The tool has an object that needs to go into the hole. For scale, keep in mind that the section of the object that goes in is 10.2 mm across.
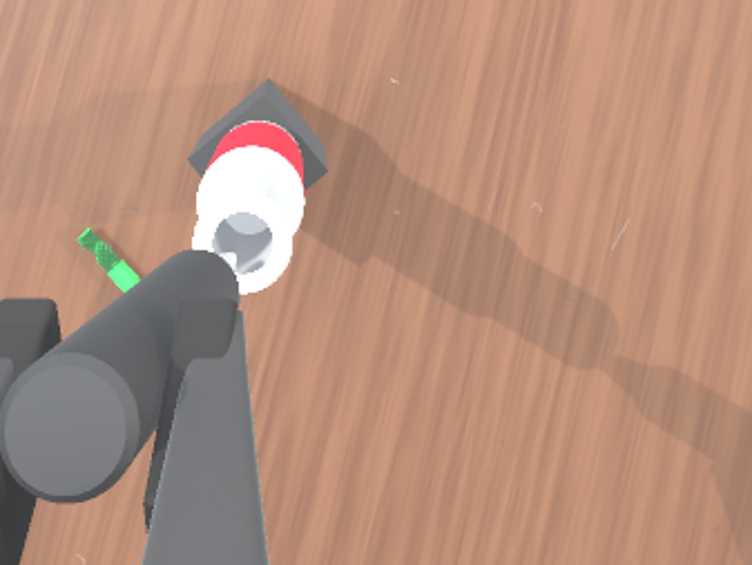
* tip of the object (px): (231, 257)
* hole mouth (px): (242, 243)
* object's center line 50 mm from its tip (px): (178, 313)
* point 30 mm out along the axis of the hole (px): (234, 283)
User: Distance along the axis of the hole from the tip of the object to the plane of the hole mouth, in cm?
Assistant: Hard to tell from nearly end-on: roughly 0.00 to 1.60 cm. A look from the side would help.
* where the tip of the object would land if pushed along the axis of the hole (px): (231, 257)
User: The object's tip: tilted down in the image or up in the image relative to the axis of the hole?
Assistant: down
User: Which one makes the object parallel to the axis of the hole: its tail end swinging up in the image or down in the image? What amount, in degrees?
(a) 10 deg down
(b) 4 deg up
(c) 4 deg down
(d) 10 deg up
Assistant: c
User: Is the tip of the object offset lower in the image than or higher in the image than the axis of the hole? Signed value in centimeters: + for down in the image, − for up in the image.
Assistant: 0.25
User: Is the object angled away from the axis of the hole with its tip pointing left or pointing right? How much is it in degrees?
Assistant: right, 6 deg
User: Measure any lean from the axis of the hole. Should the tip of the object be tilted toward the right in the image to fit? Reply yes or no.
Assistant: no
